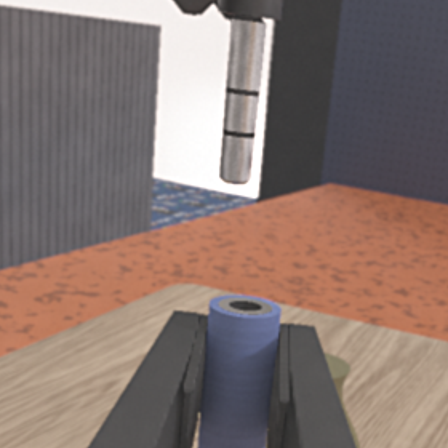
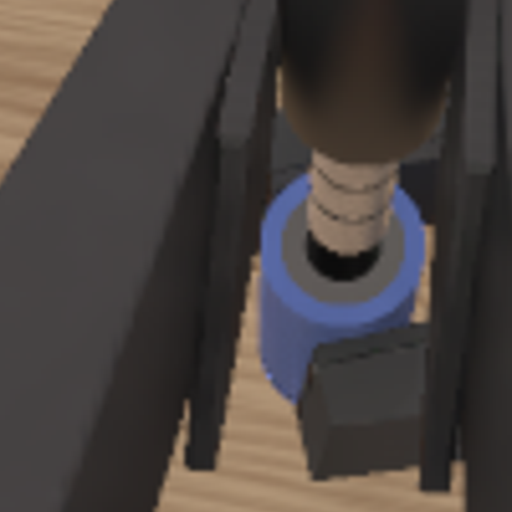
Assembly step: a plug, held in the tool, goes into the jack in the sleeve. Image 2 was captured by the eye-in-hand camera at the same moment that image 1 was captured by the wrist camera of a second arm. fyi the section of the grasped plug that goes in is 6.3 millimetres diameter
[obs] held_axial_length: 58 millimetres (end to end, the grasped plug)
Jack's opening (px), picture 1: [245, 306]
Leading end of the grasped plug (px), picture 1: [234, 183]
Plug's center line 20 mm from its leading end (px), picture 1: [244, 74]
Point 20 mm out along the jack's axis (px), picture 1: [255, 206]
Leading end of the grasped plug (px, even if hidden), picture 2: [348, 217]
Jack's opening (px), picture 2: [343, 245]
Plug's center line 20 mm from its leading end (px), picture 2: [358, 135]
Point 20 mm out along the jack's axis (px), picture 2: [351, 174]
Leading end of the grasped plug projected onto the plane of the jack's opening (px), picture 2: [339, 297]
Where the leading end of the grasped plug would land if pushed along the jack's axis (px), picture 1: [223, 301]
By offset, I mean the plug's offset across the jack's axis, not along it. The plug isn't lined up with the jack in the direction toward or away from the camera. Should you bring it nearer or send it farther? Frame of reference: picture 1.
Nearer
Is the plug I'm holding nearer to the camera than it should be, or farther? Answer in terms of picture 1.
It's farther than it should be.
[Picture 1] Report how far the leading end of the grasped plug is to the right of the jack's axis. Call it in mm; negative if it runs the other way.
-4.4
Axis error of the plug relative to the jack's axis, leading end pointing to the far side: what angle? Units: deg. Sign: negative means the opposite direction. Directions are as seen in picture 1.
0.0
